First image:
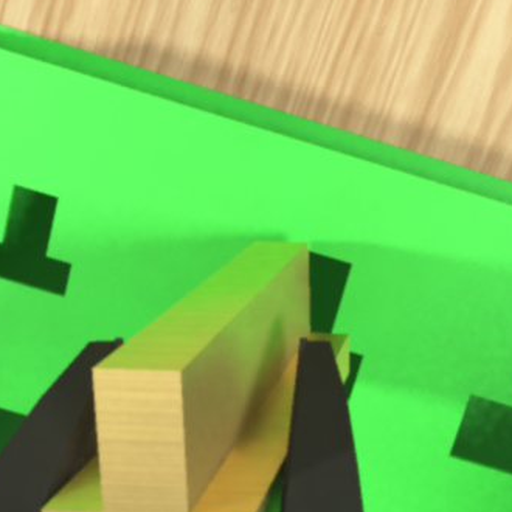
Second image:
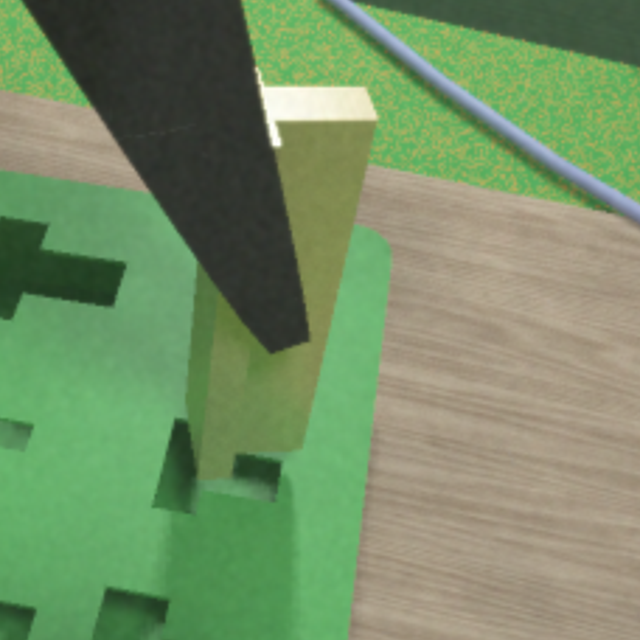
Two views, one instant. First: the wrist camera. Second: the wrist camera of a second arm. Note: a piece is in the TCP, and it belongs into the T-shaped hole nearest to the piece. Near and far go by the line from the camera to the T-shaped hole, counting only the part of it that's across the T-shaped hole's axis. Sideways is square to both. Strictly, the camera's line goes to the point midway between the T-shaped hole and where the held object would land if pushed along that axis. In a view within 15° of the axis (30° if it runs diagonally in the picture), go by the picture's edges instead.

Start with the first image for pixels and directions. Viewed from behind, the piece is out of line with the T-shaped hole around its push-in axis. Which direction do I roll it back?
Clockwise
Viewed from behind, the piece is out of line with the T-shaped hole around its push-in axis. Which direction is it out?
Counterclockwise
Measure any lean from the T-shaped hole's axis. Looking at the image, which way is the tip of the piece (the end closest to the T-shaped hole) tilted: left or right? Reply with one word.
right
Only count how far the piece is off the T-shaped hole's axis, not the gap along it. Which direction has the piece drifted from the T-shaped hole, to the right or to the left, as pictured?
It has drifted to the left.
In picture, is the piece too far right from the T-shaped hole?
No
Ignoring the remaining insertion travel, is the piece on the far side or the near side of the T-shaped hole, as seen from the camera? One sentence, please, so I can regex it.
It is on the near side.
